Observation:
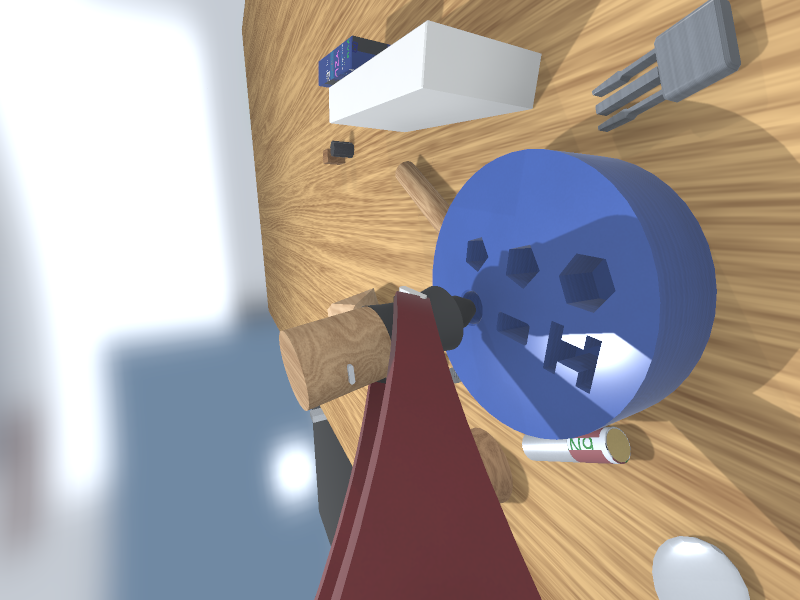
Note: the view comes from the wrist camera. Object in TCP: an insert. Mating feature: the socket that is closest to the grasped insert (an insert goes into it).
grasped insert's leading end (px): x=469, y=307
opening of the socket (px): x=470, y=307
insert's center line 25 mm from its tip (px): x=430, y=321
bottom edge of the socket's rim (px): x=472, y=324
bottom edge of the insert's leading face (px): x=471, y=315
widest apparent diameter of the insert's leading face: 17 px
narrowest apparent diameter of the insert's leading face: 11 px
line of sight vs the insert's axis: 49.5°
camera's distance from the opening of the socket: 18.0 cm
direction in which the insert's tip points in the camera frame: [0.83, -0.25, 0.50]
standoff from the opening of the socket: 2.0 mm
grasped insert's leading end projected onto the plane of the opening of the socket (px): x=472, y=307
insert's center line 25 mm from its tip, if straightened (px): x=427, y=313
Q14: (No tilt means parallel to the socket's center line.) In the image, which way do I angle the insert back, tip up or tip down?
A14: Tip down
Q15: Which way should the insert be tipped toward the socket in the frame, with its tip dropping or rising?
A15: dropping
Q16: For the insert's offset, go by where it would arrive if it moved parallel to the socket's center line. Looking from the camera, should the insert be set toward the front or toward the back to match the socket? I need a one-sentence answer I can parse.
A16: It should be set toward the back.
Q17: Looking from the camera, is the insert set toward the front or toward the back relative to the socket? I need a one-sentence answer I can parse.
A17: It is set toward the front.
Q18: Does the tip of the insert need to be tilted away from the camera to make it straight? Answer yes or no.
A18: no
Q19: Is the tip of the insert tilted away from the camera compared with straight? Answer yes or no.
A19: yes
